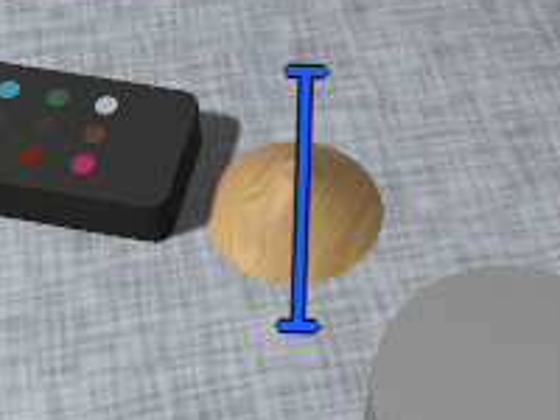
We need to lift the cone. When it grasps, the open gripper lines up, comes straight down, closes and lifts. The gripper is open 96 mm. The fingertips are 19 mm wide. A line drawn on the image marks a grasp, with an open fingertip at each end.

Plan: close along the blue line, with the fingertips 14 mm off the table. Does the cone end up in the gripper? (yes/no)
no
